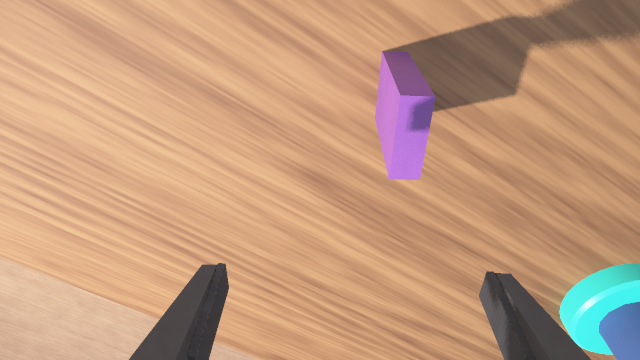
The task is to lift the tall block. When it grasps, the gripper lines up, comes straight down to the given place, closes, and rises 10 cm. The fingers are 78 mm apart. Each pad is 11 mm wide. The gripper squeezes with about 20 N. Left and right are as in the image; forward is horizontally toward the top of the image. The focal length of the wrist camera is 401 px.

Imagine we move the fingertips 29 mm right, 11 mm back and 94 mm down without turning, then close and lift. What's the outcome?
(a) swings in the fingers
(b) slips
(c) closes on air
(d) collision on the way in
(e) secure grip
e

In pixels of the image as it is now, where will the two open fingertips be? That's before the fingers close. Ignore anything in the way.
(326, 159) and (477, 163)

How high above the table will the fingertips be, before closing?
55 mm
